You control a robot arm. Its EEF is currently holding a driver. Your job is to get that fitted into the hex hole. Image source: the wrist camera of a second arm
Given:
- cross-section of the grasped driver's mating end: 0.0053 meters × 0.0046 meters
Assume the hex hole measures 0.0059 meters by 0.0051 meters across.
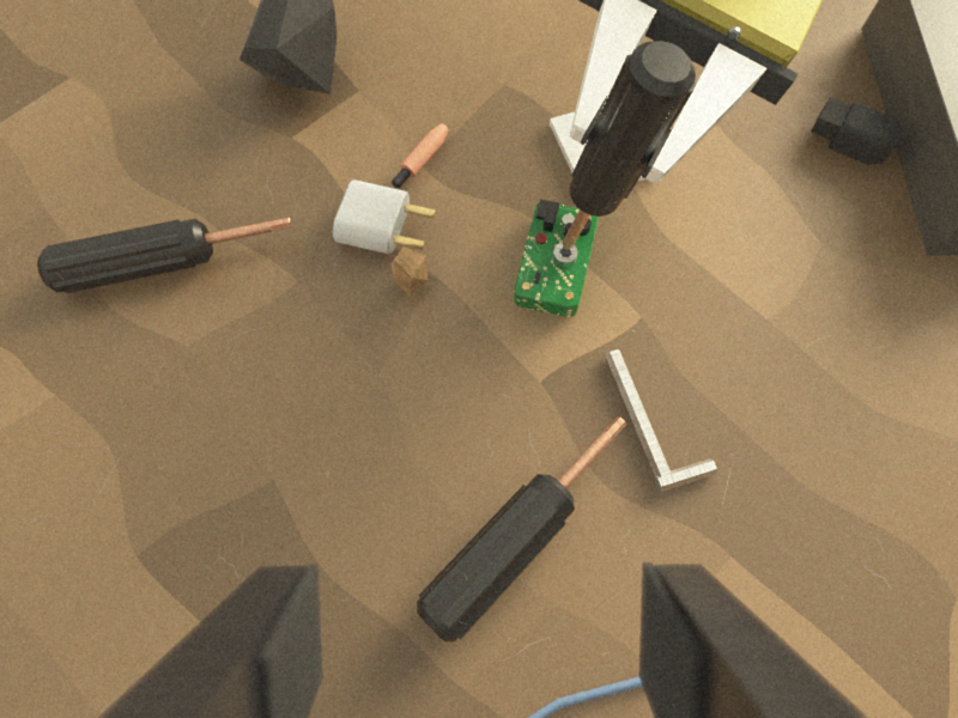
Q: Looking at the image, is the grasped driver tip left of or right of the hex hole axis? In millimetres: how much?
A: 0 mm

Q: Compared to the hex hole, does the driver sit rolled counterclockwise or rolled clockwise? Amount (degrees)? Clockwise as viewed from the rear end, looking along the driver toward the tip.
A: Hard to tell from this view: somewhere between 23° clockwise and 6° counterclockwise. A closer look or another angle would help.

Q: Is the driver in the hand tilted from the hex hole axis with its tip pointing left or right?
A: left

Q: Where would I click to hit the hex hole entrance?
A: (565, 252)

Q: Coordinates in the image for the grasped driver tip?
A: (567, 245)

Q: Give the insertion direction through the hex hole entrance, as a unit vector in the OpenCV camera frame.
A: [0.01, 0.37, 0.93]

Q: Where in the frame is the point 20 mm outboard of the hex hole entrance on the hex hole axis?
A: (570, 229)

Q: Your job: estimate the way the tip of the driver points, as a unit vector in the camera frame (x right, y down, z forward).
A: [-0.15, 0.34, 0.93]

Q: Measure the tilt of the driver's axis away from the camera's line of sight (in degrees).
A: 33°

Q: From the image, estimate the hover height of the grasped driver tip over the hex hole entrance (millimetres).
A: 6 mm

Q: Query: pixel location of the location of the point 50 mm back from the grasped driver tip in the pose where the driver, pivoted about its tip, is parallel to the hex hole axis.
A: (580, 180)

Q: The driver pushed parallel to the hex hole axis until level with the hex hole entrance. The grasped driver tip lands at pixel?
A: (565, 252)
